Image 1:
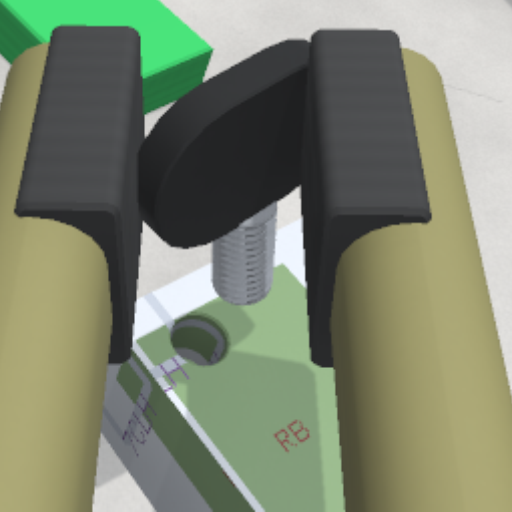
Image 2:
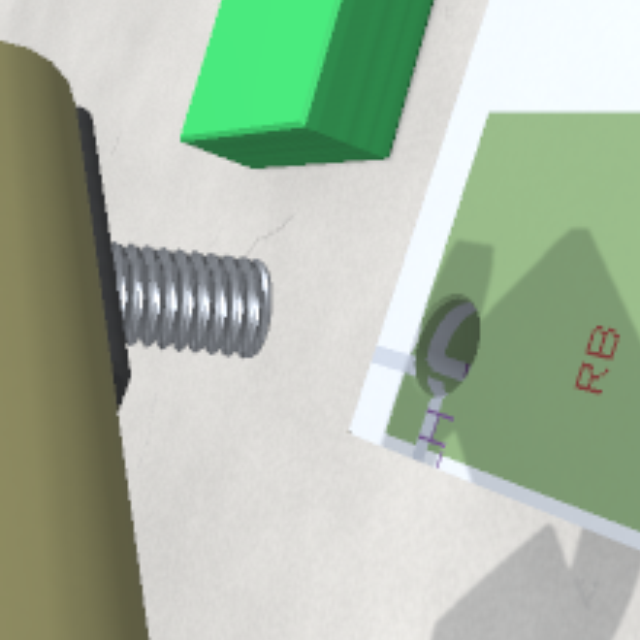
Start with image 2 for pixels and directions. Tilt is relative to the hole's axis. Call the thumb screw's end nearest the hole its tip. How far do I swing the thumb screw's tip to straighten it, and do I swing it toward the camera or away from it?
8°, away from the camera

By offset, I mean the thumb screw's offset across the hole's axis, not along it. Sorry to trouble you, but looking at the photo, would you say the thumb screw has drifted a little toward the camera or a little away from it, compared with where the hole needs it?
toward

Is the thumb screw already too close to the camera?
Yes

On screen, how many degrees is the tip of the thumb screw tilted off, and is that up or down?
13°, up

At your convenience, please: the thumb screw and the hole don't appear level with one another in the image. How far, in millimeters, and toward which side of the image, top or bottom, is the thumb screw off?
Toward the bottom, 2.3 mm

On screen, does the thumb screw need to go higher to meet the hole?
Yes
